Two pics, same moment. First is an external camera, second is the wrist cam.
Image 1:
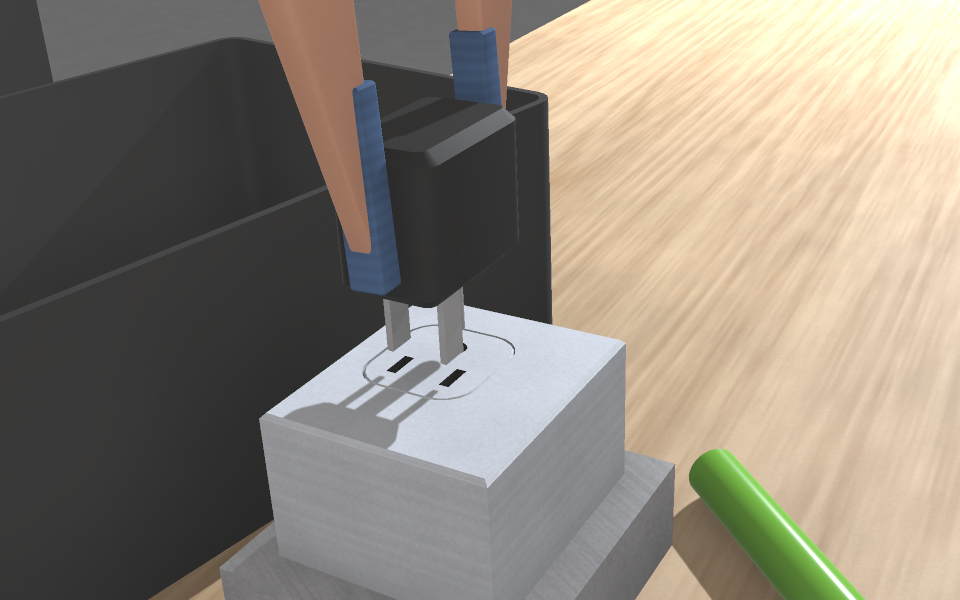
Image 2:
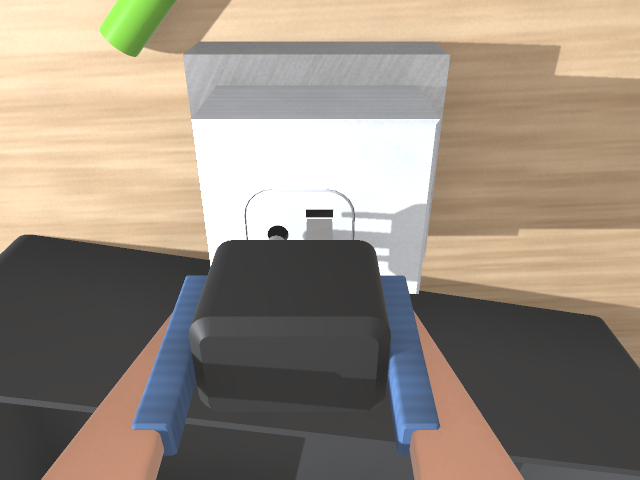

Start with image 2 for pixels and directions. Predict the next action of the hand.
It's lined up and straight, so slide it straight in.
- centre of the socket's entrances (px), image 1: (439, 360)
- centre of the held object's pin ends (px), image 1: (439, 341)
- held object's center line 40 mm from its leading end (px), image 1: (426, 156)
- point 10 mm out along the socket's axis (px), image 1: (436, 317)
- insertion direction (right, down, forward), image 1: [0.04, 0.90, 0.44]
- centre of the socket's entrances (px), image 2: (300, 234)
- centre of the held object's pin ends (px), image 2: (299, 242)
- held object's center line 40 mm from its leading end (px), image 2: (292, 350)
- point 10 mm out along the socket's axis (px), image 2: (298, 254)
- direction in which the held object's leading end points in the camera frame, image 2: [0.00, -0.50, 0.86]
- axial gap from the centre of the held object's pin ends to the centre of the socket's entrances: 4.5 mm
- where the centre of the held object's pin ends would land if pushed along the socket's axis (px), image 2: (300, 234)
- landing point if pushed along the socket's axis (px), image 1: (440, 360)
